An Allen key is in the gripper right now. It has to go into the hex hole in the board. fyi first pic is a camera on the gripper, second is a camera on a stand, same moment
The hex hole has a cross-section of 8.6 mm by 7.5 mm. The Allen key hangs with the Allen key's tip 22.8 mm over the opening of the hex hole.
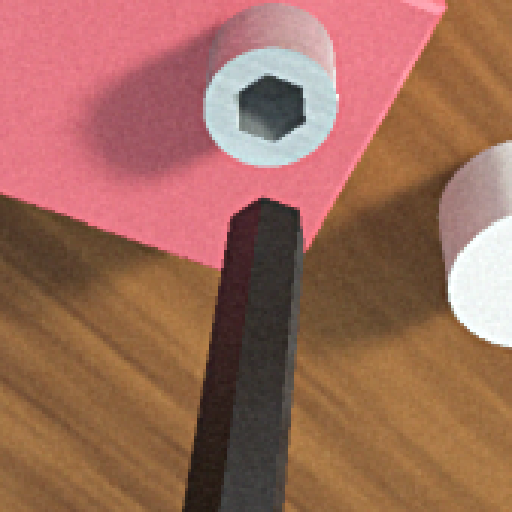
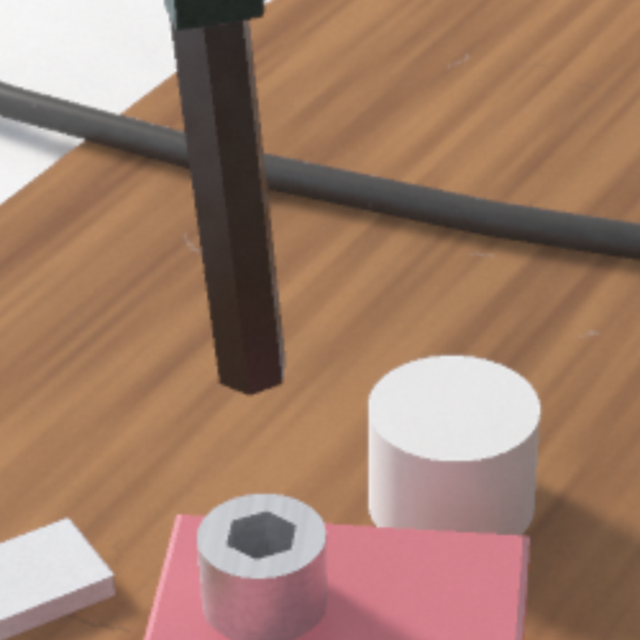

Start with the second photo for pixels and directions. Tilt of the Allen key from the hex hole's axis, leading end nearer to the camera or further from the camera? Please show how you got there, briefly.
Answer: Leading end at [253, 375]
30 mm back along its center line: [224, 141]
If it were straight, that would be at [239, 128]
The difference has a component of 11.4 px nearer to the camera
At about 5.31 px/mm, that's 11.4 / 5.31 = 2.1 mm
Its tail end leans asin(2.1 / 30) = 4° that way, so its leading end points further from the camera
Answer: Further

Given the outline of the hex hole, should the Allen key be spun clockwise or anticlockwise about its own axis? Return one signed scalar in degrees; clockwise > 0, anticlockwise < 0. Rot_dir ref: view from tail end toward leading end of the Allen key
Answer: 3

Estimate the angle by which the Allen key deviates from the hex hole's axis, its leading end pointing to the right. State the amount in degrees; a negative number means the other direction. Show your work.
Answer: Leading end at [253, 375]
30 mm back along its center line: [224, 141]
If it were straight, that would be at [239, 128]
The difference has a component of 15.9 px to the left
At about 10.31 px/mm, that's 15.9 / 10.31 = 1.5 mm
Its tail end leans asin(1.5 / 30) = 3° that way, so its leading end points to the right
Answer: 3

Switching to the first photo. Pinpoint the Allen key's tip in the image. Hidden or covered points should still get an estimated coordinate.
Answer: [267, 228]

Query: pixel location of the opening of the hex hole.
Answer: [270, 109]

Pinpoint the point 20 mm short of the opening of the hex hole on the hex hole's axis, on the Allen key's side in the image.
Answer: [269, 212]

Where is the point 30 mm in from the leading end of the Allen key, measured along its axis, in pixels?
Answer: [244, 421]

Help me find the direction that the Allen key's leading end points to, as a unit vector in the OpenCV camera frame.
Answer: [0.17, -0.64, 0.75]

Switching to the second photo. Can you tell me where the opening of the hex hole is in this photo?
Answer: [261, 535]

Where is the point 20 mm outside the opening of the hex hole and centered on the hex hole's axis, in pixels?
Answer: [253, 395]

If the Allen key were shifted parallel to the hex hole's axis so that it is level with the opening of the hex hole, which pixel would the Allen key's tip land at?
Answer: [261, 535]

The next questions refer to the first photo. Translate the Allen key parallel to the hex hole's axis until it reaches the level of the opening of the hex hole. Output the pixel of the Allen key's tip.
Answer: [269, 109]

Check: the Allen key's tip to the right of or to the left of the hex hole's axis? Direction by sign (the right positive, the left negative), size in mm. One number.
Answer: -0.1

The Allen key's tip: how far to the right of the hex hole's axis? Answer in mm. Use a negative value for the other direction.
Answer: -0.1
